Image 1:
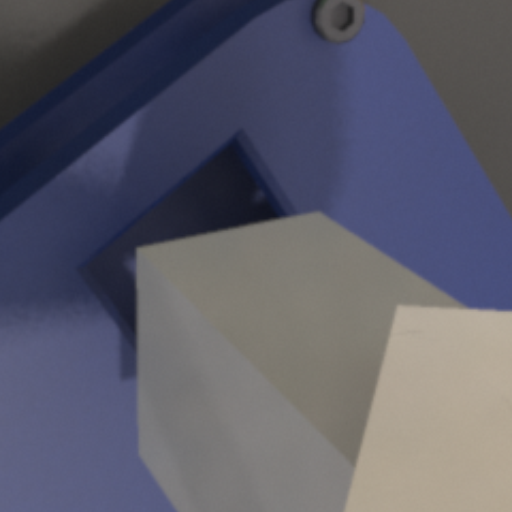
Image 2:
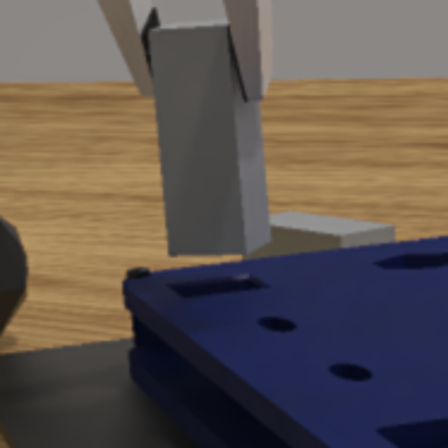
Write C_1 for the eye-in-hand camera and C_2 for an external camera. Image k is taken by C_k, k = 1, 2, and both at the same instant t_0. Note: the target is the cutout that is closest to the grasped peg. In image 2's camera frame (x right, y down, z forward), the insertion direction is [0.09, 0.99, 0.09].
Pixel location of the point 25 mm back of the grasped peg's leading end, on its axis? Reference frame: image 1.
[352, 444]
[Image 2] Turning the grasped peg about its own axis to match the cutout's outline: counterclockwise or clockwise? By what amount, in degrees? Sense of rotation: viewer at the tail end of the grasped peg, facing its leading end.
counterclockwise, 32°
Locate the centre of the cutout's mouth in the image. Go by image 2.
[217, 285]
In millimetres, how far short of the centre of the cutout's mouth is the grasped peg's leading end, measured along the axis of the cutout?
9 mm
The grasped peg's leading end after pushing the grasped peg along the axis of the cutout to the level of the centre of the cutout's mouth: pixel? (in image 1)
[199, 295]
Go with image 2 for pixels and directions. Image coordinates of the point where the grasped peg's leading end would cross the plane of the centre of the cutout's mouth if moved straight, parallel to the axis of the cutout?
[223, 286]
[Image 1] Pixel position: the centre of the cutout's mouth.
[214, 271]
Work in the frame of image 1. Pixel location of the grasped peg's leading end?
[232, 327]
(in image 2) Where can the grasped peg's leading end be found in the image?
[220, 248]
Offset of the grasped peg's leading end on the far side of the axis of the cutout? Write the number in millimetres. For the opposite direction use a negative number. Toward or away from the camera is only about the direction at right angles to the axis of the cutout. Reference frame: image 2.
-2
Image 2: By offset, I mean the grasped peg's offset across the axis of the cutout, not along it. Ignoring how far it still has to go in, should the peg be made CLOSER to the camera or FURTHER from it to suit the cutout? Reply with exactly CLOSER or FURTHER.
FURTHER
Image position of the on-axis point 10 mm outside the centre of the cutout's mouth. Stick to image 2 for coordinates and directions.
[213, 243]
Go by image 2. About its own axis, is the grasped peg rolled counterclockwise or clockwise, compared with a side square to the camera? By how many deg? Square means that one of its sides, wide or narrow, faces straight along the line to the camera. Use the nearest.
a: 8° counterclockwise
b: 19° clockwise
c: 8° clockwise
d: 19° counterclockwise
b
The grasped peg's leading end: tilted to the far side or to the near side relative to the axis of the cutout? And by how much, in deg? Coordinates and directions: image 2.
0°
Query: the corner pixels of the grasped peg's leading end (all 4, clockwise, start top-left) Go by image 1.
[136, 248], [318, 211], [321, 400], [138, 453]
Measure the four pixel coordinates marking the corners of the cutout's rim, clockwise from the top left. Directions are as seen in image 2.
[168, 284], [247, 274], [267, 287], [186, 297]
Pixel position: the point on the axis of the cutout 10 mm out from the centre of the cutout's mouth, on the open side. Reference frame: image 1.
[252, 305]
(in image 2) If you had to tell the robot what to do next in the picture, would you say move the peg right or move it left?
I'd say move it left.
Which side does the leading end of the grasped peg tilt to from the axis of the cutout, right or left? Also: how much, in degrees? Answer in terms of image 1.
0°
